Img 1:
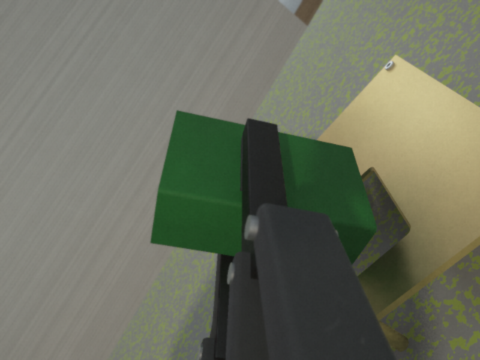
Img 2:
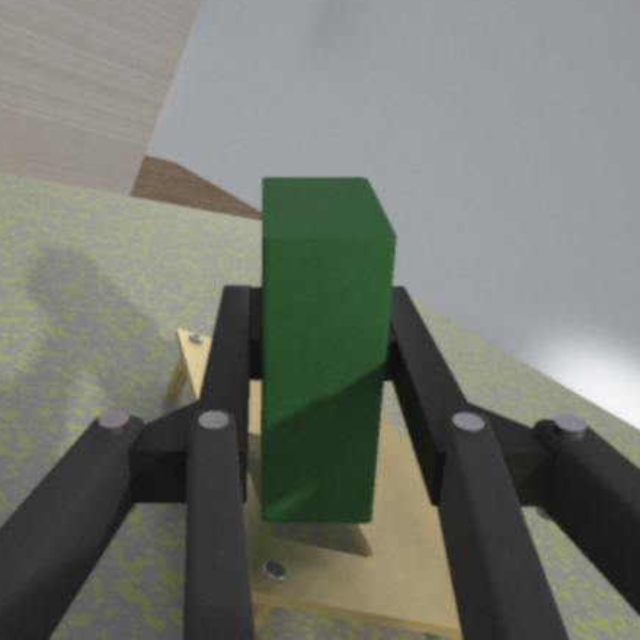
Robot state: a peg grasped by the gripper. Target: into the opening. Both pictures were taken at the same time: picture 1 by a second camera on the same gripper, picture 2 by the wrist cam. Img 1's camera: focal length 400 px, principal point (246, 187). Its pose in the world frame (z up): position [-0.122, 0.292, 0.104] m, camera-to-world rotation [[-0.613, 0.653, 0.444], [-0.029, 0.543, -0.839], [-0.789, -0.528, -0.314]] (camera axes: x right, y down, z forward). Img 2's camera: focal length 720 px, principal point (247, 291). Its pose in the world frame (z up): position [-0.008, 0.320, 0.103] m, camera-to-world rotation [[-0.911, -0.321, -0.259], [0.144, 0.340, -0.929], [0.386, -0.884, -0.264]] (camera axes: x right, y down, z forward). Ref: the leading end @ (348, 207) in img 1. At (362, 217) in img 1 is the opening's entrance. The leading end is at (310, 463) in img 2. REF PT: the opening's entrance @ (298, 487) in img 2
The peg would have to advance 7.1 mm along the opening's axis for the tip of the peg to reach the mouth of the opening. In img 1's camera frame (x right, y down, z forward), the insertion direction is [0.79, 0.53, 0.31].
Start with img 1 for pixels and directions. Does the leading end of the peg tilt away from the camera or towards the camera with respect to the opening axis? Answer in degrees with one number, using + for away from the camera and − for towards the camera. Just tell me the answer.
-5
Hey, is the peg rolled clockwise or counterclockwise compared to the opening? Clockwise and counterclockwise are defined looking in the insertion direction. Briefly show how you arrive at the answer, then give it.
Across its leading end, its midline runs from (334, 229) to (363, 183)
Matched to the opening, that would run from (336, 233) to (361, 178)
So it's rolled about 12° clockwise
Answer: Clockwise
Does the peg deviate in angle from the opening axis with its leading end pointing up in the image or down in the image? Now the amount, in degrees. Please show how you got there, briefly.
Leading end at (348, 207)
50 mm back along its center line: (205, 180)
If it were straight, that would be at (232, 123)
The difference has a component of 63.1 px down in the image
At about 3.15 px/mm, that's 63.1 / 3.15 = 20.0 mm
Its rear end leans asin(20.0 / 50) = 24° that way, so its leading end points up in the image
Answer: 24° up
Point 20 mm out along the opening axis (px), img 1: (321, 187)
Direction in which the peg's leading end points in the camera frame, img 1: [0.97, 0.18, 0.17]
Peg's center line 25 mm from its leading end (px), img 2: (314, 371)
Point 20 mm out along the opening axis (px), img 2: (333, 417)
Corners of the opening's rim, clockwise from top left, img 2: (236, 430), (316, 451), (371, 555), (274, 535)
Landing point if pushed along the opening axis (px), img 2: (298, 487)
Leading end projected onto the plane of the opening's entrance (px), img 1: (362, 217)
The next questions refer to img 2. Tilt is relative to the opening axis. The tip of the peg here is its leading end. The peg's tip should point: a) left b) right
a
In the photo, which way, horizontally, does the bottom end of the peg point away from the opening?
Right
